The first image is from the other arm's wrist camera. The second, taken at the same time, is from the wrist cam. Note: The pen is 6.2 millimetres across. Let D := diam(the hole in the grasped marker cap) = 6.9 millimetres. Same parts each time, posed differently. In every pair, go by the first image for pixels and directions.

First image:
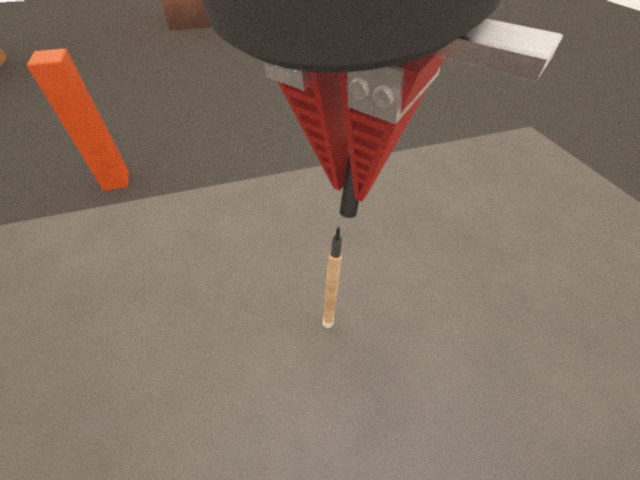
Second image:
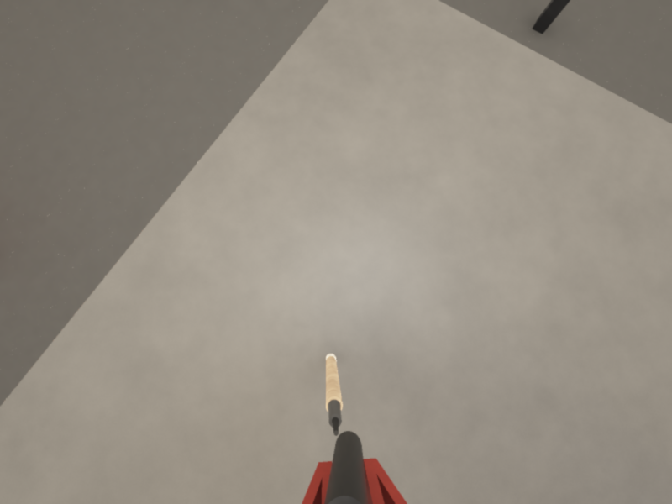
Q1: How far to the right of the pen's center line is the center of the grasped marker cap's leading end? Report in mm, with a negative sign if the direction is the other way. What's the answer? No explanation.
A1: 4.2
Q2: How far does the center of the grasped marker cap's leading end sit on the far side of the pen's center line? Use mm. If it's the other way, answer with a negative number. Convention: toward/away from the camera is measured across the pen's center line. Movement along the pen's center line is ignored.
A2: -0.6
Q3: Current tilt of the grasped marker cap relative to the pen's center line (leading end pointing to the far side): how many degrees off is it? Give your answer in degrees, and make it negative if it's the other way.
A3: -14.1
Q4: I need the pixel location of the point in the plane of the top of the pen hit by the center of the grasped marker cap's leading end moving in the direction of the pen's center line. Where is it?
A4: (345,229)

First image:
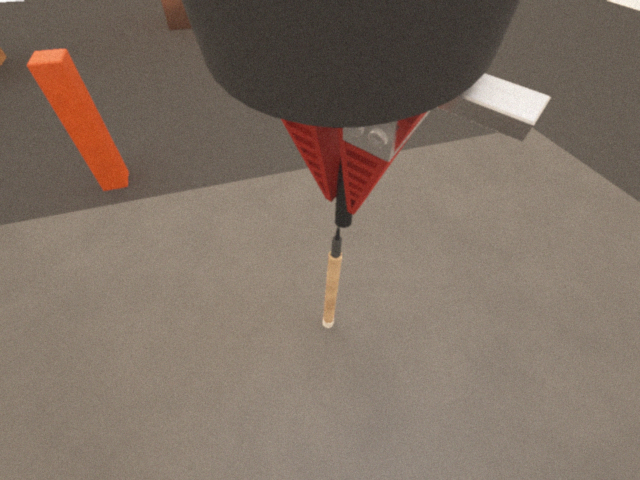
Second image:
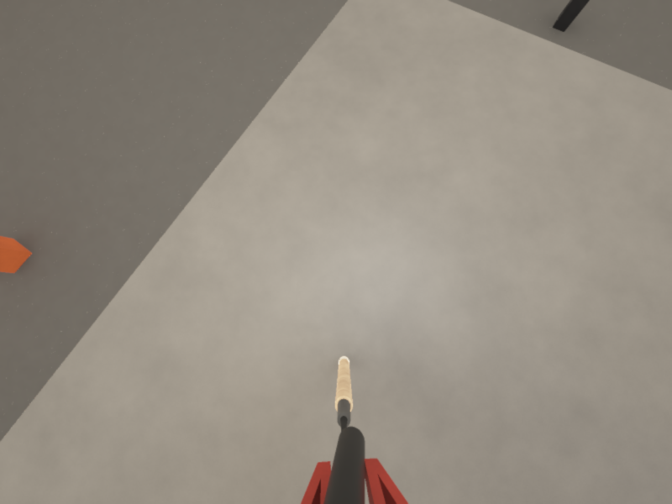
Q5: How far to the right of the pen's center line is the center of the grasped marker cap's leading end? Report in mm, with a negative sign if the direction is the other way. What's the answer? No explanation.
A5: 2.3
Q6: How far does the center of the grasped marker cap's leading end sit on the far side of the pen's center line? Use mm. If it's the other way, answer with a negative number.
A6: -1.6
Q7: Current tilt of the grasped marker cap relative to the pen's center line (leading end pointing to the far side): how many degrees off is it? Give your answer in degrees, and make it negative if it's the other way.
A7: -5.8
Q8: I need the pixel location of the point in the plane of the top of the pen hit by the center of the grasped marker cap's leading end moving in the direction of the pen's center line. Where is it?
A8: (342,230)

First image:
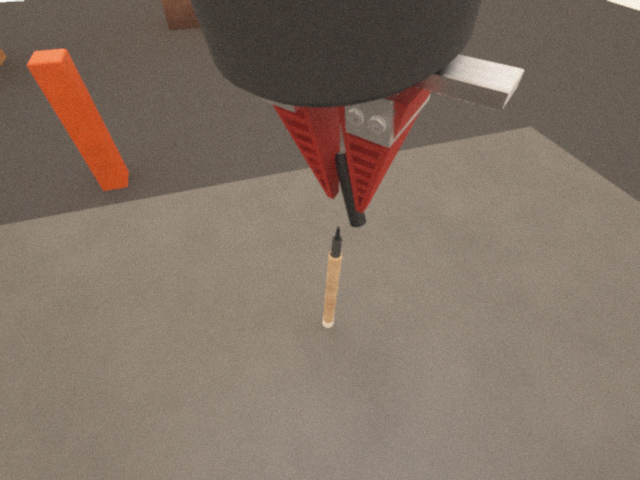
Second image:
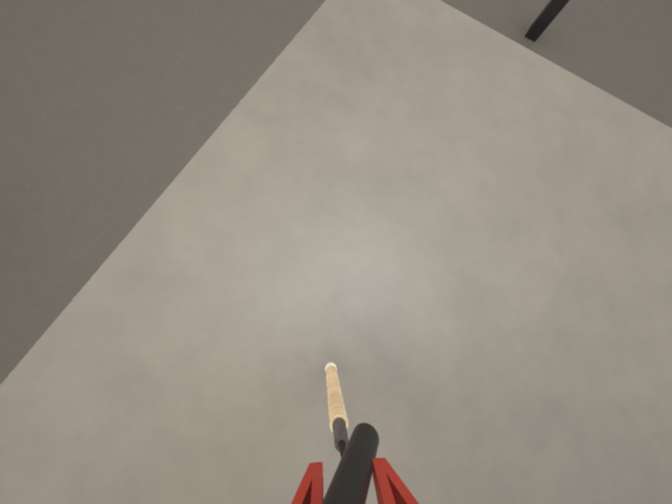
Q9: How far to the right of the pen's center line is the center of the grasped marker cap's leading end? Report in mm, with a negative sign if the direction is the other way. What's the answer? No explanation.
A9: 10.5
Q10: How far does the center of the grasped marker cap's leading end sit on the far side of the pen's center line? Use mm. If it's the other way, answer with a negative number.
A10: 3.5
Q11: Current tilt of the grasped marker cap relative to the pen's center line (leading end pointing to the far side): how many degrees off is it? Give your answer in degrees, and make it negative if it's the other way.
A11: -9.9
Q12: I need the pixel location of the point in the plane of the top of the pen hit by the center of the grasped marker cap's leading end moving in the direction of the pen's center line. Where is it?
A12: (357,225)
